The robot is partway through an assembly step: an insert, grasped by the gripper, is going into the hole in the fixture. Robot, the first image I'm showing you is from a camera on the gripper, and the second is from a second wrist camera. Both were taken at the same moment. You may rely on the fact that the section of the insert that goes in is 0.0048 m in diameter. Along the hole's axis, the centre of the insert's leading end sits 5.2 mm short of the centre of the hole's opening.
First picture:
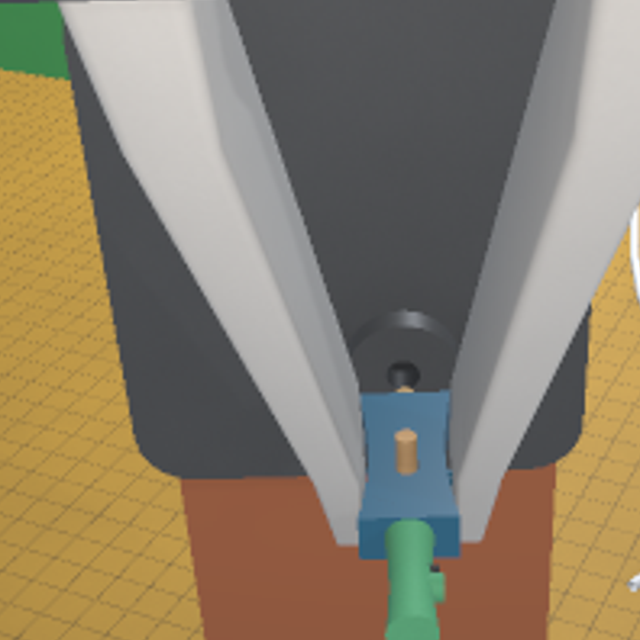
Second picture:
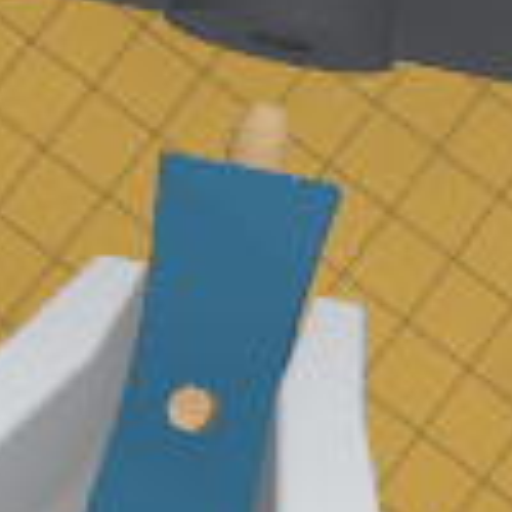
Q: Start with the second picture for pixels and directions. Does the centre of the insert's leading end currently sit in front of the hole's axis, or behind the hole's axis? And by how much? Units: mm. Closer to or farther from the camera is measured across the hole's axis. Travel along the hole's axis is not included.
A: 0.0 mm

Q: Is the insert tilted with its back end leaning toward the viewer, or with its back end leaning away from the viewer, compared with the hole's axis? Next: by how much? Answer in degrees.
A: 0 deg
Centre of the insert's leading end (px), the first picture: x=404, y=393
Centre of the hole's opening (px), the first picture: x=403, y=375
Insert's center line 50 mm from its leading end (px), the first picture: x=411, y=603
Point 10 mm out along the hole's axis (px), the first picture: x=404, y=410
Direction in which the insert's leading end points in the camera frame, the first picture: [-0.01, -0.62, 0.78]
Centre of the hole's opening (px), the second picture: x=279, y=43
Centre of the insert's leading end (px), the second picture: x=267, y=107
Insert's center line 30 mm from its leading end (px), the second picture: x=183, y=487
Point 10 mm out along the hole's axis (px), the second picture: x=252, y=165
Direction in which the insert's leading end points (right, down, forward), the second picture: [0.18, -0.96, 0.20]
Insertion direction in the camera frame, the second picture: [0.18, -0.96, 0.20]
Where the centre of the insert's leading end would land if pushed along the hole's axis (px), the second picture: x=281, y=43
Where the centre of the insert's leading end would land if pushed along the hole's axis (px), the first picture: x=404, y=375
